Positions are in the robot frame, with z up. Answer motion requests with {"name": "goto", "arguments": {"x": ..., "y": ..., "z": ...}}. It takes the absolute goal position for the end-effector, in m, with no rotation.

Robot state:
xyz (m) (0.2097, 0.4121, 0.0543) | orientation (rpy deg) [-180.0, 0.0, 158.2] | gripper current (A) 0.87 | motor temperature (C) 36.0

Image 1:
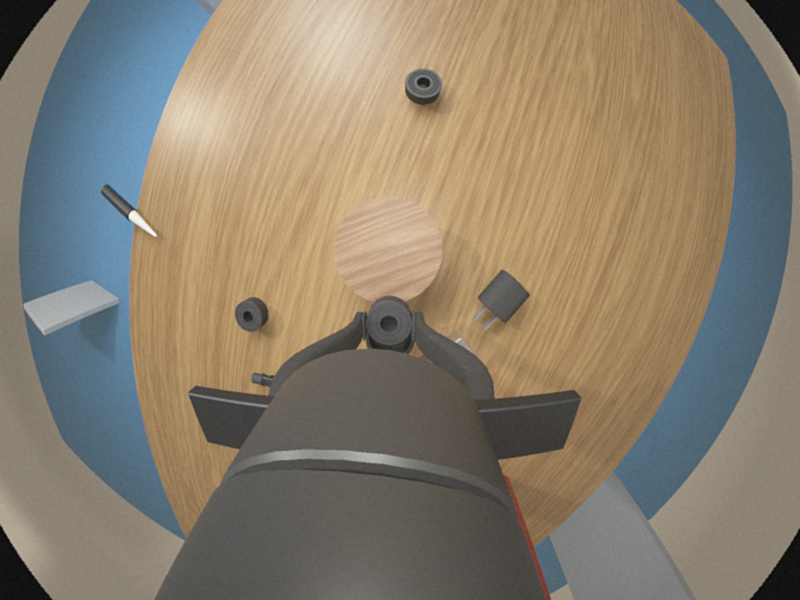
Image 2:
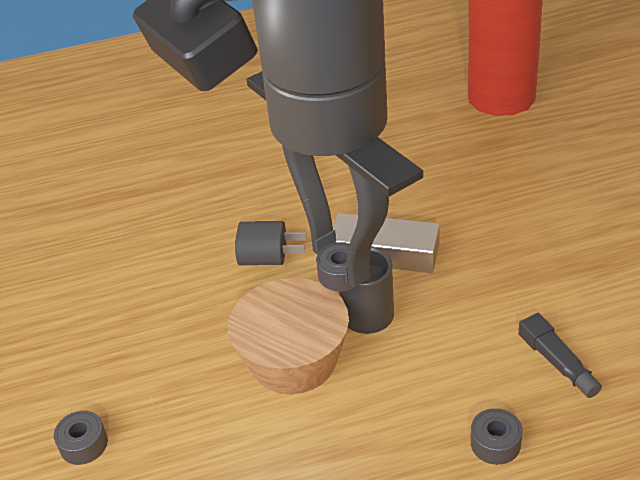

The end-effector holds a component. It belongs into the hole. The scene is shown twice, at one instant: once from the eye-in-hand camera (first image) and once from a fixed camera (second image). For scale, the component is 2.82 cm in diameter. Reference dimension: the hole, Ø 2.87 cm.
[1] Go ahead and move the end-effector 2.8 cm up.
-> {"name": "goto", "arguments": {"x": 0.2097, "y": 0.4121, "z": 0.0823}}
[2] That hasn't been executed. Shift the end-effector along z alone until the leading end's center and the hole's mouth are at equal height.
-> {"name": "goto", "arguments": {"x": 0.2097, "y": 0.4121, "z": 0.0516}}
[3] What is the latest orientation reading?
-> [-180.0, 0.0, 158.2]
